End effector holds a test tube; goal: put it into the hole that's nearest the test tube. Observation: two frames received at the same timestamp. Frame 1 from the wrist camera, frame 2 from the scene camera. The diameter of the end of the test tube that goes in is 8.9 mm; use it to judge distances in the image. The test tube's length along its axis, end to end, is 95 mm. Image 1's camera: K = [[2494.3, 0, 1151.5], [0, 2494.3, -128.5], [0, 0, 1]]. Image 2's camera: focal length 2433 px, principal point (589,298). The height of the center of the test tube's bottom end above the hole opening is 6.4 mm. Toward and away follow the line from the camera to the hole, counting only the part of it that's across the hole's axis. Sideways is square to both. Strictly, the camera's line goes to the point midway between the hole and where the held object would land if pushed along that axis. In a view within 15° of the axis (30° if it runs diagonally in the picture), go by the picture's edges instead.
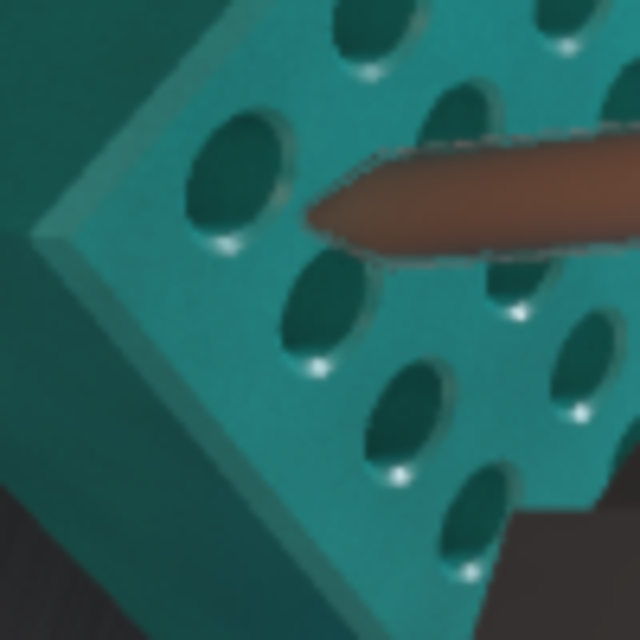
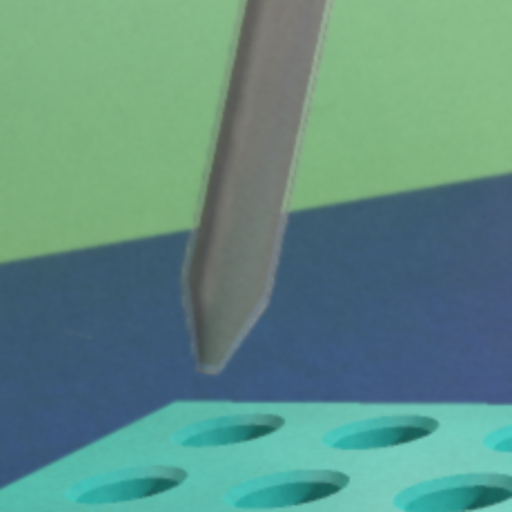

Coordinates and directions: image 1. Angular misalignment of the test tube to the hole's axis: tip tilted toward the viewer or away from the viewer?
Away
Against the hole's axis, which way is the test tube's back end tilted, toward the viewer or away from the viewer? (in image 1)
Toward
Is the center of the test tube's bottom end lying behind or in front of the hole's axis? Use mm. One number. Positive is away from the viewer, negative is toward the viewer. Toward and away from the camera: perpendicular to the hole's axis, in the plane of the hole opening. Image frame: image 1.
1
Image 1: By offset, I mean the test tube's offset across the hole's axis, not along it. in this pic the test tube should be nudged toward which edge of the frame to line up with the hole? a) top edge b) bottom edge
a
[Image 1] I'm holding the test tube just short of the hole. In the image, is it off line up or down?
down
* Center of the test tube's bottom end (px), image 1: (308,217)
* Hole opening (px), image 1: (242,179)
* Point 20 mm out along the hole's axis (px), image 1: (445,254)
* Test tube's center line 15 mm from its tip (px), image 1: (463,202)
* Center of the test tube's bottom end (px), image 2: (207,371)
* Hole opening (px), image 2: (227,429)
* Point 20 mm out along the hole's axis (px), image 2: (198,236)
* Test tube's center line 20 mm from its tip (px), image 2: (249,176)
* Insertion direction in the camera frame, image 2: [0.11, 0.97, 0.22]
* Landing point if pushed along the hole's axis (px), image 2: (216,433)
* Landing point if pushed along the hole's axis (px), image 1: (245,194)
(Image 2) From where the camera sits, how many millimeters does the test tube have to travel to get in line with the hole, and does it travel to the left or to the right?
1 mm, to the right
